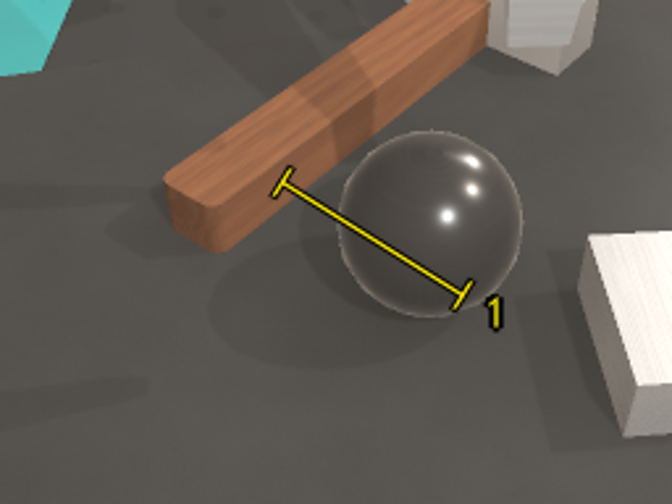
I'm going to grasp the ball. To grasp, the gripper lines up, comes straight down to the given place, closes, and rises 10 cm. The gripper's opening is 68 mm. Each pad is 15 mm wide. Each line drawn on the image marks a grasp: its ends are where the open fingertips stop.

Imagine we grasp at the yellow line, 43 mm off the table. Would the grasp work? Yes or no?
No
